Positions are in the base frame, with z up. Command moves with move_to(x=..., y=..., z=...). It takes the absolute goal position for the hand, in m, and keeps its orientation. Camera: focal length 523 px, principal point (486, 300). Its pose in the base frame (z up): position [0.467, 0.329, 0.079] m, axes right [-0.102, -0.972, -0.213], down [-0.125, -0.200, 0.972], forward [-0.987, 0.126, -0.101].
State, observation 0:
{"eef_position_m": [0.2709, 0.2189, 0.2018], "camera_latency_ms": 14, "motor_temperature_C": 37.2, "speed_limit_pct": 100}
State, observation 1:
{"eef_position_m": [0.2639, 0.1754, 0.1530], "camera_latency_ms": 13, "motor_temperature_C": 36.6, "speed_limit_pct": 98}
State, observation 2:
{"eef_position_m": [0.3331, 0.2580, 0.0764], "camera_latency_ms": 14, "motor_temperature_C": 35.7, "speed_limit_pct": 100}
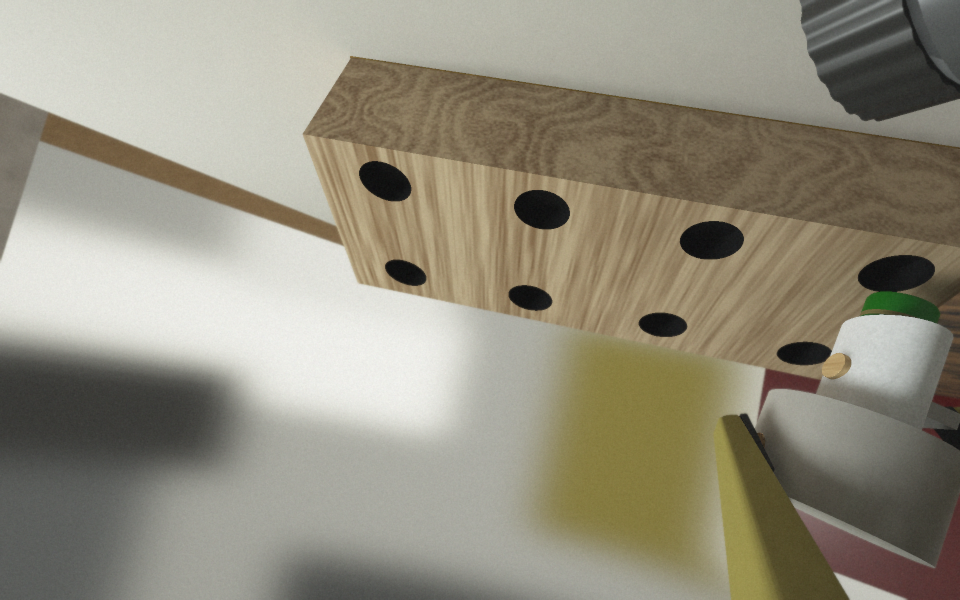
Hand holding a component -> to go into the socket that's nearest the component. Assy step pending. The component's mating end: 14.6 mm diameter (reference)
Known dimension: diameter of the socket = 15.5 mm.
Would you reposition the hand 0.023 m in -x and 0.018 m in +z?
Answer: move_to(x=0.3101, y=0.2580, z=0.0944)
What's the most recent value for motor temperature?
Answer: 35.7 C
